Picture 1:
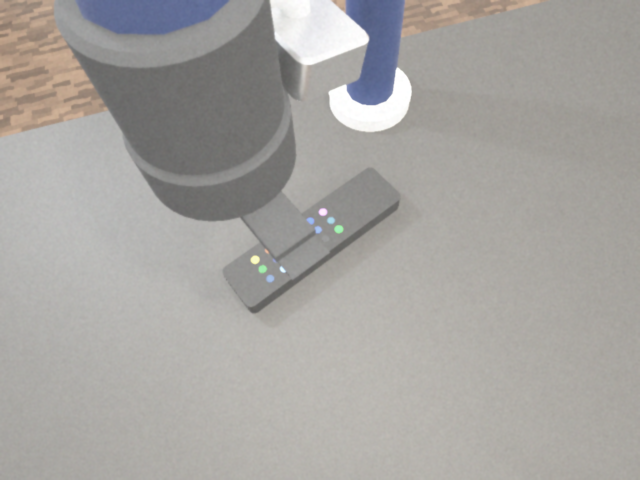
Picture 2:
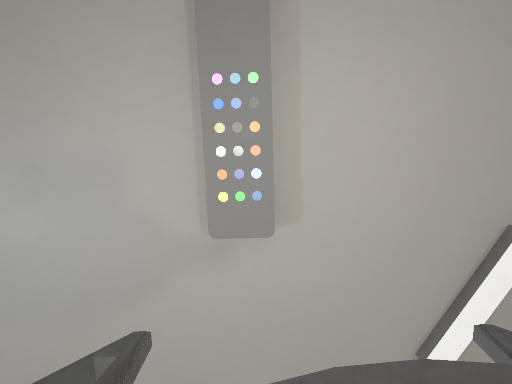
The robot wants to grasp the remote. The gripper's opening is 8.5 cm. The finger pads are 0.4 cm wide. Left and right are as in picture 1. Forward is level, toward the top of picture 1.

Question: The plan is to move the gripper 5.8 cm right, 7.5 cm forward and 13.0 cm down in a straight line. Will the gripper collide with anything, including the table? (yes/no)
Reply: no
